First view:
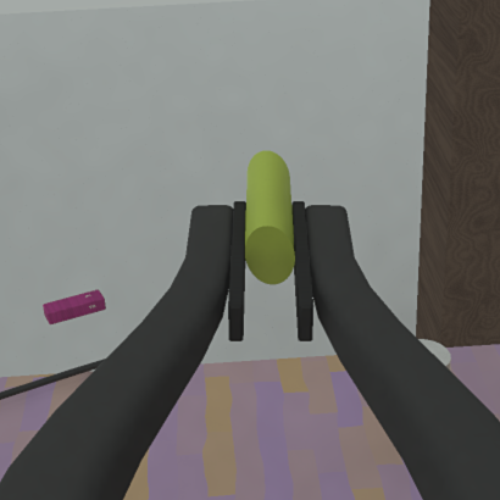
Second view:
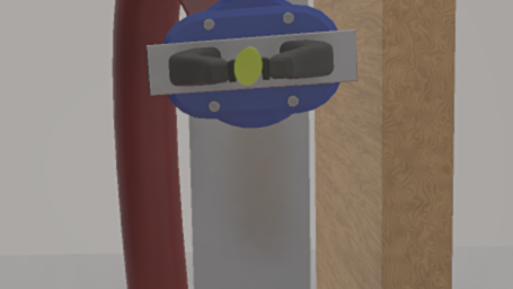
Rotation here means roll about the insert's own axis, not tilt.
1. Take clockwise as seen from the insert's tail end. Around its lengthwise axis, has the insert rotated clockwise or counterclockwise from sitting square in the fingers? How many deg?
10° counterclockwise
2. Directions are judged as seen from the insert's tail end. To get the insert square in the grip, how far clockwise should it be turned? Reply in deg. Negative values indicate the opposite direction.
10
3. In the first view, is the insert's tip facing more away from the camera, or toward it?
Away
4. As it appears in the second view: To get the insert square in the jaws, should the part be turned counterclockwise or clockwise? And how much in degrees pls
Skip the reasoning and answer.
10° counterclockwise
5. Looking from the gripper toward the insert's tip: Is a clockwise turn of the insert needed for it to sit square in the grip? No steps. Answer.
Yes
